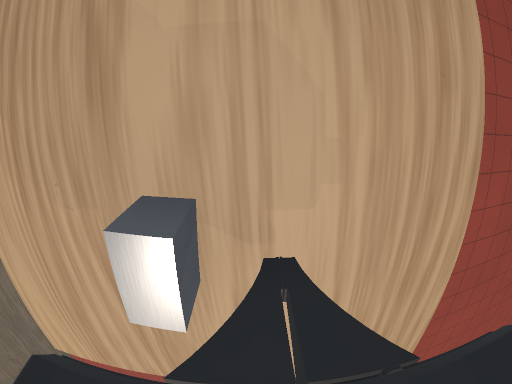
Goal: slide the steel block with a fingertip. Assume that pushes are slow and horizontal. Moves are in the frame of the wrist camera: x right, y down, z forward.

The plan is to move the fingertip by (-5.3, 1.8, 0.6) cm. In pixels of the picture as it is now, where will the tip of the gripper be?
(167, 291)

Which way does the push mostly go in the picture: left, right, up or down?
left

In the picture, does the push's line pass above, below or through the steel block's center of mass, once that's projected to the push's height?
Below it

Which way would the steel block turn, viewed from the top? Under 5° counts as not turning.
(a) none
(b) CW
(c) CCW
b

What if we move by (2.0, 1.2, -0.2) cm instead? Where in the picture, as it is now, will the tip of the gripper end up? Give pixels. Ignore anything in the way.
(323, 288)
